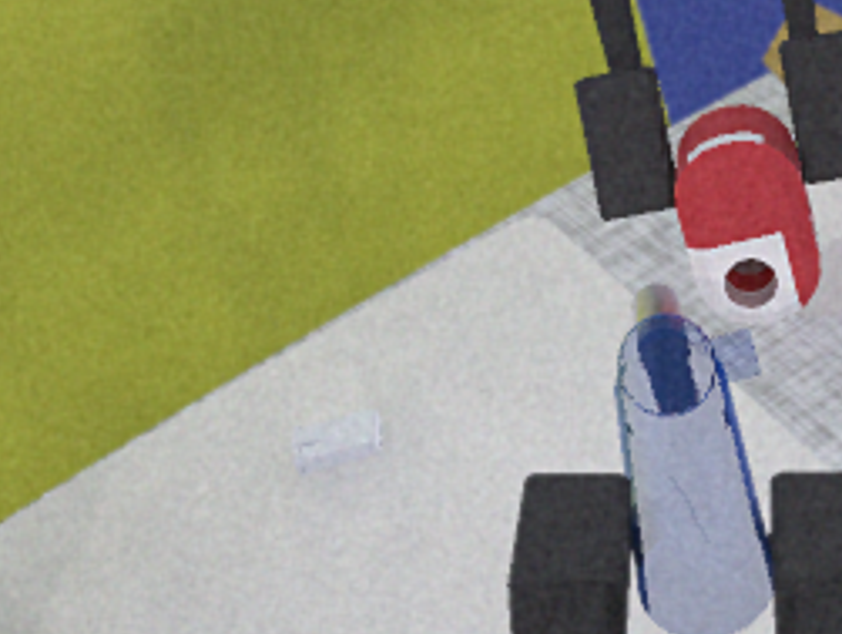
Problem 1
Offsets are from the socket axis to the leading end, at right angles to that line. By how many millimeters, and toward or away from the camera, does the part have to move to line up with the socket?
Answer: 1 mm away from the camera.

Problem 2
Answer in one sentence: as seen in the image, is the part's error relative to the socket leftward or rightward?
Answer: Its error is leftward.

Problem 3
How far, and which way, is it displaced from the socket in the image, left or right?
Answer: 12 mm left

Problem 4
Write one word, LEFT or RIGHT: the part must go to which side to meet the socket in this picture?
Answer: RIGHT

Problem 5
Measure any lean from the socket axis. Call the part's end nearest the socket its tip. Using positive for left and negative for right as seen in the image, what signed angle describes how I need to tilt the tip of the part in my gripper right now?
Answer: -5°
